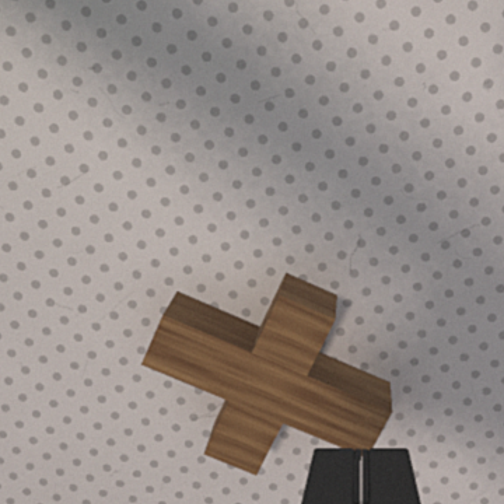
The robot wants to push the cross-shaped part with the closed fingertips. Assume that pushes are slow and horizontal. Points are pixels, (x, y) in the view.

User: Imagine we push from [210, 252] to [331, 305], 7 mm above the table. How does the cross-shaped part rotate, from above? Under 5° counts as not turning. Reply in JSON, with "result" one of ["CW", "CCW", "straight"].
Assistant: {"result": "CW"}
